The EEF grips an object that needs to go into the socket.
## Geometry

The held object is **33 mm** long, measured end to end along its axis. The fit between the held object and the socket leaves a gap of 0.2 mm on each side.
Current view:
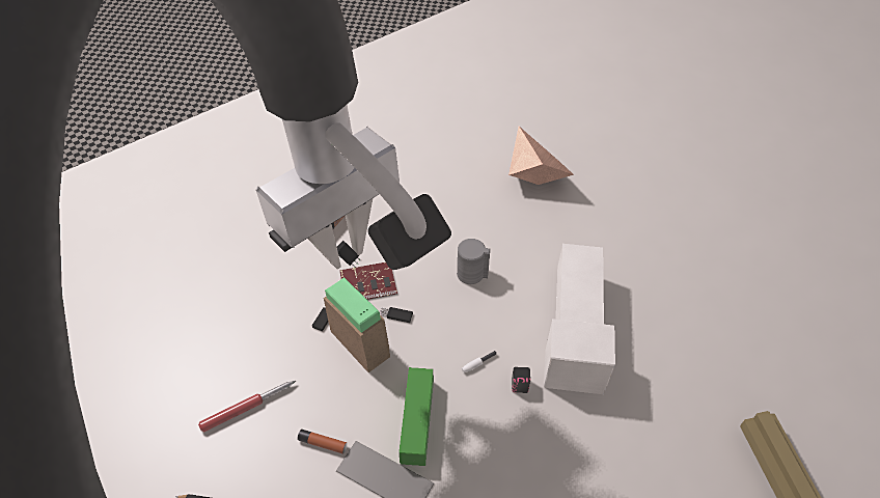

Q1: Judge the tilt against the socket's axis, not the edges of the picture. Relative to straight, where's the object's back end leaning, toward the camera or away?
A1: It's leaning toward the camera.

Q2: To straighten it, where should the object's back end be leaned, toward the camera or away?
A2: It should be leaned away from the camera.

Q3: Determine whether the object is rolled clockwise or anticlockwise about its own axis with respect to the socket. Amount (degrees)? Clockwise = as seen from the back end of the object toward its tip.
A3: Hard to tell from this view: somewhere between 19 degrees clockwise and 14 degrees anticlockwise. A closer look or another angle would help.

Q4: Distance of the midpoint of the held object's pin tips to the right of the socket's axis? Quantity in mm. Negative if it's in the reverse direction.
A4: 3

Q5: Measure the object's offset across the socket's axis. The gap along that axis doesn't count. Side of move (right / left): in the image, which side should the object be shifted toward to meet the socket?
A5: Left

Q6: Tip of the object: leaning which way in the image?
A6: Right

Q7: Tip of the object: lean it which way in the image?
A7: Left

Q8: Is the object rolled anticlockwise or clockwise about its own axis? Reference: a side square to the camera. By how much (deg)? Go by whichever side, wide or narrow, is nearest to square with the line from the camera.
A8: Unclear from this view: probably between 24 degrees clockwise and 9 degrees anticlockwise. A closer look or another angle would help.

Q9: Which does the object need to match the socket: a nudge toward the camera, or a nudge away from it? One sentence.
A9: It needs a nudge away from the camera.

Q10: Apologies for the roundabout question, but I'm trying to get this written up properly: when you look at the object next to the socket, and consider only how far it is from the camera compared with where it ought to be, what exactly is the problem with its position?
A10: It's too close to the camera

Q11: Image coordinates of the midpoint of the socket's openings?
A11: (364, 312)

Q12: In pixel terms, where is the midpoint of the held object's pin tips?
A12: (357, 263)

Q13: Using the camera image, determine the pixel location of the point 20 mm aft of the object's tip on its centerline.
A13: (347, 253)

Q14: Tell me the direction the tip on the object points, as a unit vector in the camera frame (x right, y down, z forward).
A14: [0.35, 0.43, 0.84]

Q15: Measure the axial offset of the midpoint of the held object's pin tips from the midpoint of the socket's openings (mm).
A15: 68

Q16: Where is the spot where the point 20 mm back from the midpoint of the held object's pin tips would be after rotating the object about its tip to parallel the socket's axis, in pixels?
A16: (354, 247)

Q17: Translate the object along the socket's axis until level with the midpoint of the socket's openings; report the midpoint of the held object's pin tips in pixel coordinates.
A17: (368, 313)

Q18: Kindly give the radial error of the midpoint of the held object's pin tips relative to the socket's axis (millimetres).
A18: 4
